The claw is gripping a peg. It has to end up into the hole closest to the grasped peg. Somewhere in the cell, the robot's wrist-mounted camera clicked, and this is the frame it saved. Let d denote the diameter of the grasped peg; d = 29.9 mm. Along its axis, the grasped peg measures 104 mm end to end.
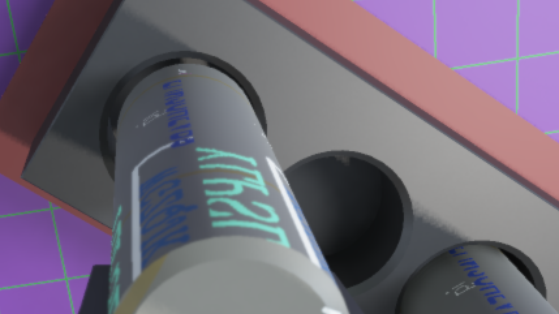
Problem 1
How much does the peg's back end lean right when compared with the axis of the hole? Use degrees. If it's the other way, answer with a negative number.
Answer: 0

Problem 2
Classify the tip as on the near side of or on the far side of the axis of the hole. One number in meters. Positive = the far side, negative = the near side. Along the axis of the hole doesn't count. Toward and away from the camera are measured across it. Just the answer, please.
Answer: -0.003

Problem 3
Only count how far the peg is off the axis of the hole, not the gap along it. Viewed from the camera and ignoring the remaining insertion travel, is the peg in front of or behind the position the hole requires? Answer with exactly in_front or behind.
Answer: in_front

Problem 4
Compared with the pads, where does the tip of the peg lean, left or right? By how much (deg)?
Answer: 0 deg

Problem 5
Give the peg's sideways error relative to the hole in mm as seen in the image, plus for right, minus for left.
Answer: +1 mm

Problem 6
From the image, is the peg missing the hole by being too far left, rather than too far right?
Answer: No
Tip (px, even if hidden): [186, 131]
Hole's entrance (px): [183, 136]
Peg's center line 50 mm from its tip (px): [201, 208]
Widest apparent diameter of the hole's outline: 152 px
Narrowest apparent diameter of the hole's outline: 148 px
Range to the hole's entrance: 22.0 cm
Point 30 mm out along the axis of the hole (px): [190, 177]
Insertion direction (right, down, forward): [-0.03, -0.44, 0.90]
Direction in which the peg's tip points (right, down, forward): [-0.03, -0.44, 0.90]
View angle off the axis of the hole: 15 deg
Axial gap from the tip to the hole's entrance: 0.006 m
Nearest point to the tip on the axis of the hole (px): [184, 144]
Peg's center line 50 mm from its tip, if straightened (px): [201, 208]
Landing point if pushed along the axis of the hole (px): [184, 124]
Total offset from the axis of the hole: 0.003 m
